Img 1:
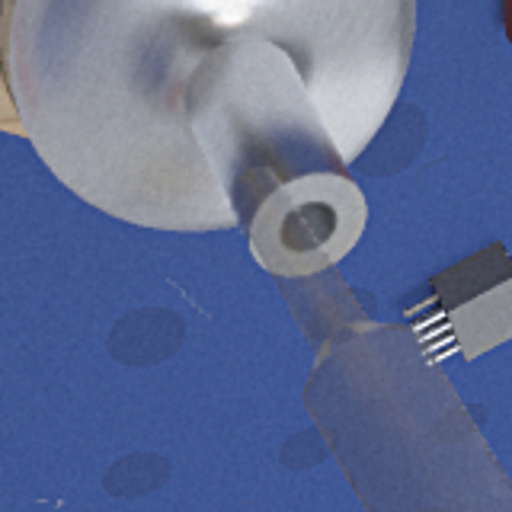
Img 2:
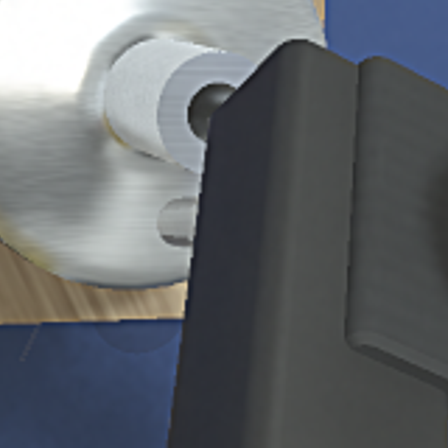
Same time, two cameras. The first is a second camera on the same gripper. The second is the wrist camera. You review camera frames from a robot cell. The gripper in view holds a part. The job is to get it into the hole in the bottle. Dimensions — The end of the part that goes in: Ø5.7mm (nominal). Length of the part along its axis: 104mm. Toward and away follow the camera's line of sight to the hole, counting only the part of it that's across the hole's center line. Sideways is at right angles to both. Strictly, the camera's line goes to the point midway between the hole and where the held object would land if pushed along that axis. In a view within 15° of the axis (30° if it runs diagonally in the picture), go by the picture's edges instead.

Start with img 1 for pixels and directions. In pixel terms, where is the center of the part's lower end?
[252, 186]
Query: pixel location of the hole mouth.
[308, 227]
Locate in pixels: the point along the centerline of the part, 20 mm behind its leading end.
[360, 367]
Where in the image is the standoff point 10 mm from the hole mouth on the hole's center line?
[347, 303]
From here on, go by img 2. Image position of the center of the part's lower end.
[179, 222]
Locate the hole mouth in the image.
[217, 113]
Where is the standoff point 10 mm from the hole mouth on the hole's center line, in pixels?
[252, 124]
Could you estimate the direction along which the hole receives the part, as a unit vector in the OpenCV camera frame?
[-0.44, -0.03, 0.90]
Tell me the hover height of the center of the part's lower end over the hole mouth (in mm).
3
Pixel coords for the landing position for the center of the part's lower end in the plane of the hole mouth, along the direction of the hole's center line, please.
[170, 218]
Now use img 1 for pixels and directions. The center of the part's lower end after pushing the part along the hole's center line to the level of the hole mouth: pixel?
[240, 163]
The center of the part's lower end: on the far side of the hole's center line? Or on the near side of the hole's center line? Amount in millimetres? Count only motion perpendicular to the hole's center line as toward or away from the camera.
11 mm to the near side
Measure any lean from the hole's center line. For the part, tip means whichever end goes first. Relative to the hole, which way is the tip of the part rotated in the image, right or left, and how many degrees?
Left, 4 degrees
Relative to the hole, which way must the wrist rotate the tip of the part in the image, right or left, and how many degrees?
Right, 4 degrees
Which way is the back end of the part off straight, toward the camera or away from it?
Away from the camera, by 8°.
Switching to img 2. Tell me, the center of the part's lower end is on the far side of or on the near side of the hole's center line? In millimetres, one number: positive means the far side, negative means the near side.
0
